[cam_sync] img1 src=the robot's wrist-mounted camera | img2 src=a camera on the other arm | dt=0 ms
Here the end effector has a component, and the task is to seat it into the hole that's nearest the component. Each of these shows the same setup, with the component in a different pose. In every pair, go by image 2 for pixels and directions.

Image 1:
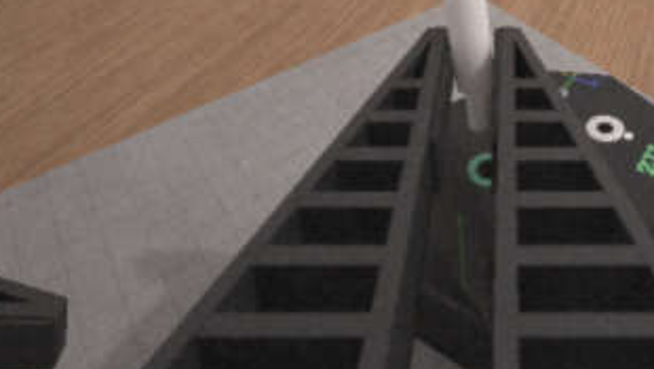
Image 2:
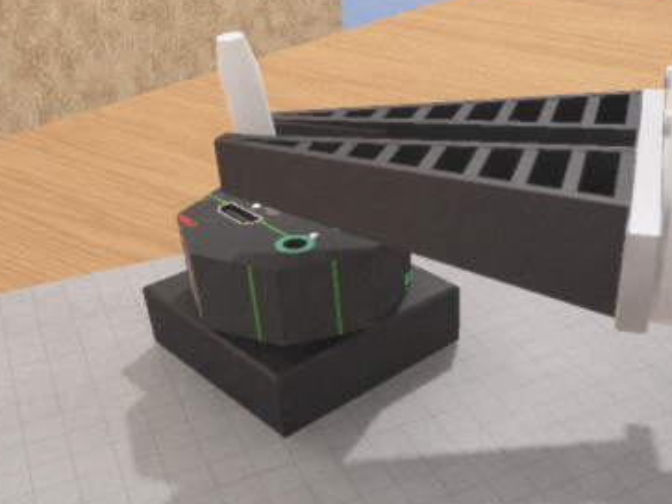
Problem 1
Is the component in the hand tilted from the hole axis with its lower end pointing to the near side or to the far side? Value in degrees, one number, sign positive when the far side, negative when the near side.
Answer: 2
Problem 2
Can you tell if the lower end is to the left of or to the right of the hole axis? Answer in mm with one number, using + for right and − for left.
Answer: -3.5
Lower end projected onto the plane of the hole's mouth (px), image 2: [281, 245]

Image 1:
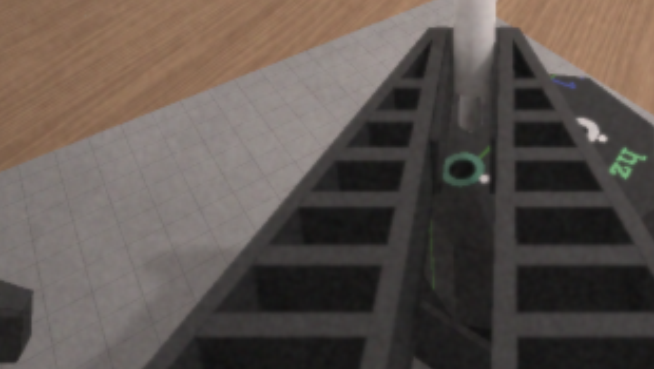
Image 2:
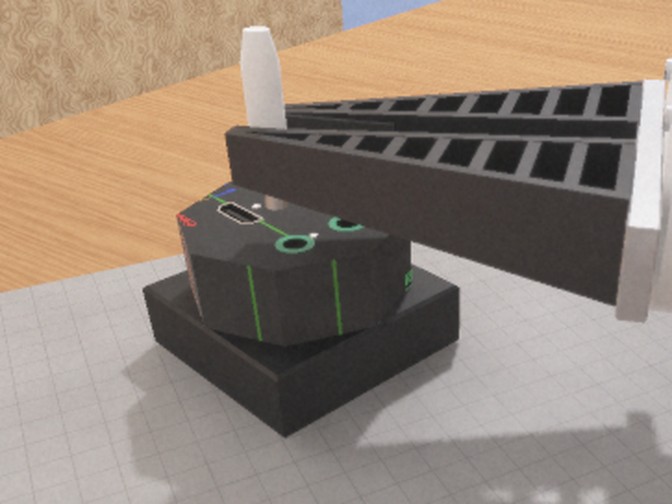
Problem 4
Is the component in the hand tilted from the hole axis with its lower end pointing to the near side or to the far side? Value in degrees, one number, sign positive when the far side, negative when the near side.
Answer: -3
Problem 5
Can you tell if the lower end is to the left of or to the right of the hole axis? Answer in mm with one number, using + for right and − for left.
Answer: -3.3
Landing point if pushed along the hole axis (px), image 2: [281, 238]

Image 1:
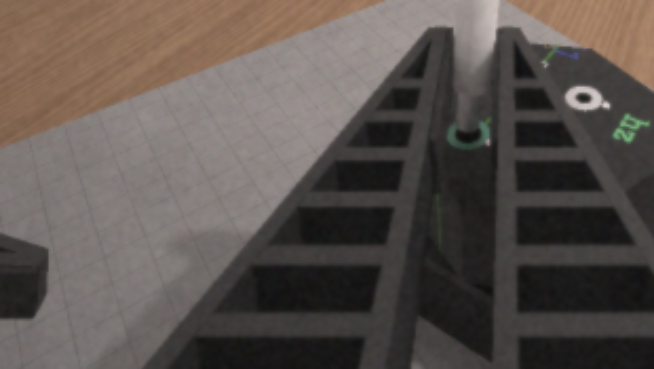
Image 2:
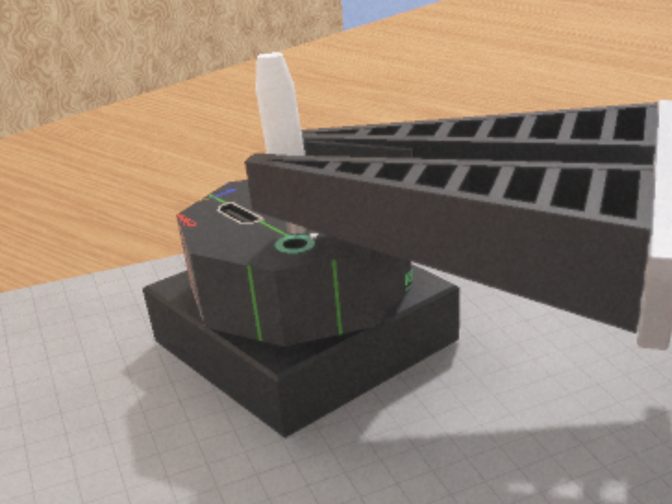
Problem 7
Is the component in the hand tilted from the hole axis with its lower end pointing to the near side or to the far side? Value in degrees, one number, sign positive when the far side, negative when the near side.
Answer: -7
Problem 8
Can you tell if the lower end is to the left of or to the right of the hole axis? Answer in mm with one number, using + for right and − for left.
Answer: 1.2
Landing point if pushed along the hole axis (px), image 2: [300, 244]

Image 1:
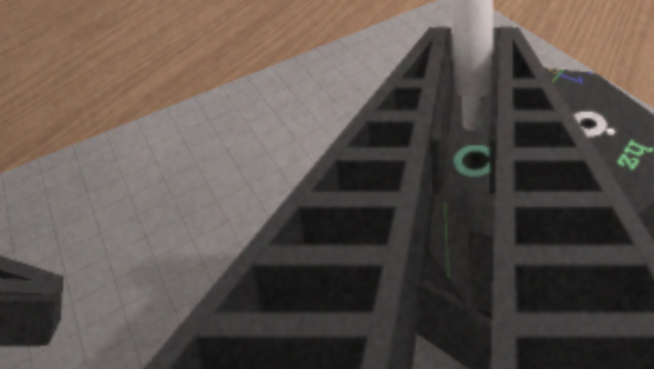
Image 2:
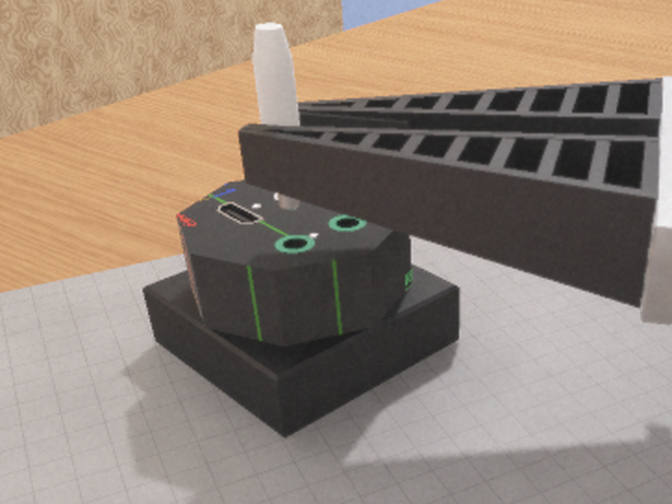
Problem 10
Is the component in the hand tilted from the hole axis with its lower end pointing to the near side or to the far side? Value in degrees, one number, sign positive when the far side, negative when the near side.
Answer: 0
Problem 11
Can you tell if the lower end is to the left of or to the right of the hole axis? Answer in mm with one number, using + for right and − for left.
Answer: 0.0
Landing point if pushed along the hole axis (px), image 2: [295, 243]

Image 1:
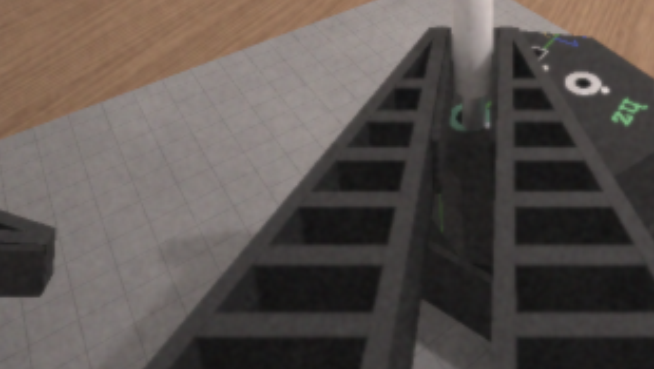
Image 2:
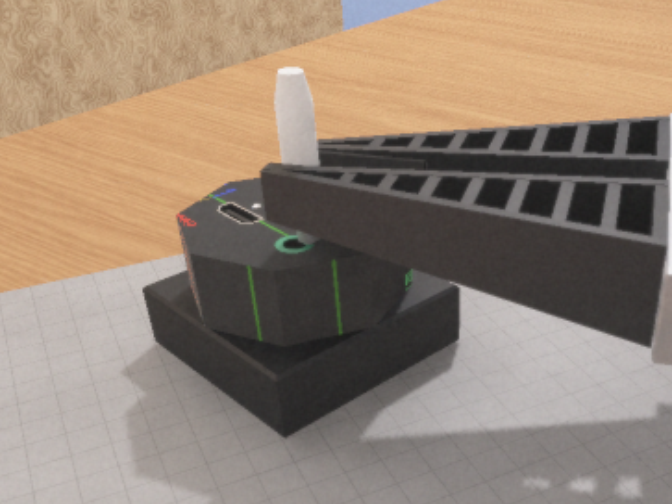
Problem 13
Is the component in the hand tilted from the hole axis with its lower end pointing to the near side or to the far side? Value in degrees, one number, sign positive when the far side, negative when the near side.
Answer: 0
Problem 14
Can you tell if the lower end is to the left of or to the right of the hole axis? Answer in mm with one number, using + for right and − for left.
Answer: 3.6
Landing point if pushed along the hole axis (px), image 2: [309, 242]

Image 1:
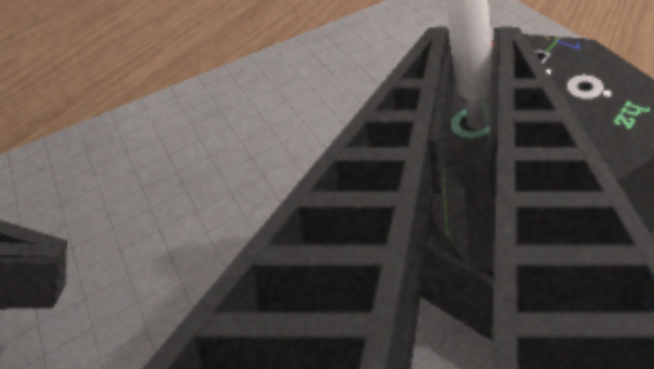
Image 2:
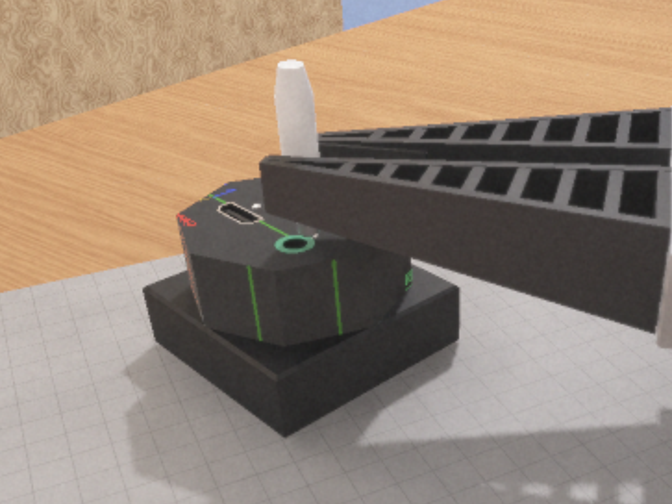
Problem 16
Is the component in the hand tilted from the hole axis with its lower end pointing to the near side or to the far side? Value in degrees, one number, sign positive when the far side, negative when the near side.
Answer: 3
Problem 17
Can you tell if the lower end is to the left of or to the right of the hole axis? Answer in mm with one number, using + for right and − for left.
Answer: 3.7
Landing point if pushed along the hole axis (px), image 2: [309, 241]
